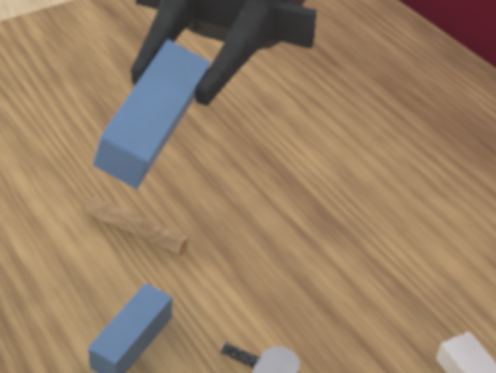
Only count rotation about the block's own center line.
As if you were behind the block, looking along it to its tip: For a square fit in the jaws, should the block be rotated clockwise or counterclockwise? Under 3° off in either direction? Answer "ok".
Clockwise

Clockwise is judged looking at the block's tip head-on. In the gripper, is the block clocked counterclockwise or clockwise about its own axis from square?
Clockwise
